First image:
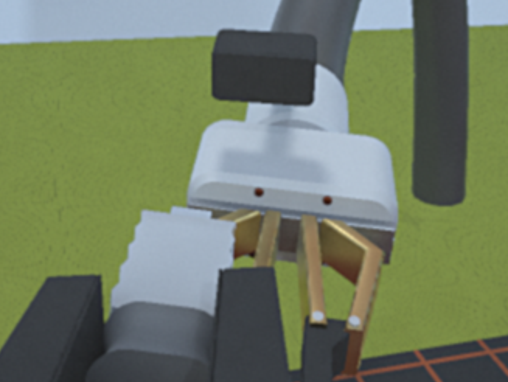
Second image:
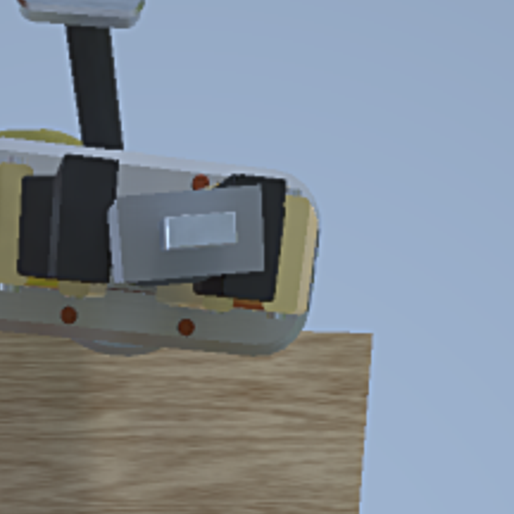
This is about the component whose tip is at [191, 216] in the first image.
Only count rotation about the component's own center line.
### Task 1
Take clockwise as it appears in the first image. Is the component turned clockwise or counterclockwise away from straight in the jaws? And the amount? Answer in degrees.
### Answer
clockwise, 10 degrees

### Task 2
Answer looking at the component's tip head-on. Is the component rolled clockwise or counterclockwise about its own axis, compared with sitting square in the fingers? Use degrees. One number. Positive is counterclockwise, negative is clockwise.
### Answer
10

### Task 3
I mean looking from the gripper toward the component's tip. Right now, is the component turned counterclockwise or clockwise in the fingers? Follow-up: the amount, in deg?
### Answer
clockwise, 10 degrees

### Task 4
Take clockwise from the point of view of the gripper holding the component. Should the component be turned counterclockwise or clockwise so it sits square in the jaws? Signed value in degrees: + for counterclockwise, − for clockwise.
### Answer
10
